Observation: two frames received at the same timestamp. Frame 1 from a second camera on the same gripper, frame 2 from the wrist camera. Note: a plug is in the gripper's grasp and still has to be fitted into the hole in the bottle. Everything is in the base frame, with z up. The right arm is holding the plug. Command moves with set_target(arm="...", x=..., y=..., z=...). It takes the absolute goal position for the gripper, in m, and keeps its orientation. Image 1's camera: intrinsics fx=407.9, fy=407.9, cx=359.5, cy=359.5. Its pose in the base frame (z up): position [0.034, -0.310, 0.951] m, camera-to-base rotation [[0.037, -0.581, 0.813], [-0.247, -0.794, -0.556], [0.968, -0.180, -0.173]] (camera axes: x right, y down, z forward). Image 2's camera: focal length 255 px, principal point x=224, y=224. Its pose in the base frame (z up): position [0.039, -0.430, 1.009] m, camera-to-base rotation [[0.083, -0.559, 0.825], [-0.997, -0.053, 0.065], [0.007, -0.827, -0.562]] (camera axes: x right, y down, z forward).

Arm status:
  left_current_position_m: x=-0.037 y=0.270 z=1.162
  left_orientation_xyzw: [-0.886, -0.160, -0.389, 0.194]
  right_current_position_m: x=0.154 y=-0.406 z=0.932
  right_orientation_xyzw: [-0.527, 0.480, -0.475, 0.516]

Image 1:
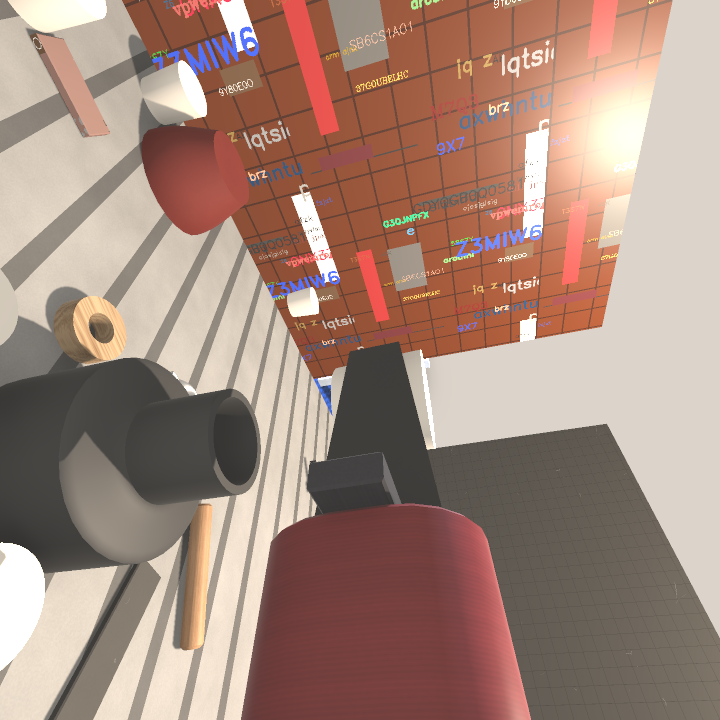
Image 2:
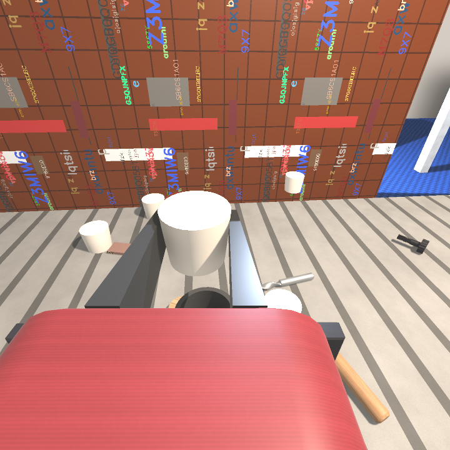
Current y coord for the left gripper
0.270
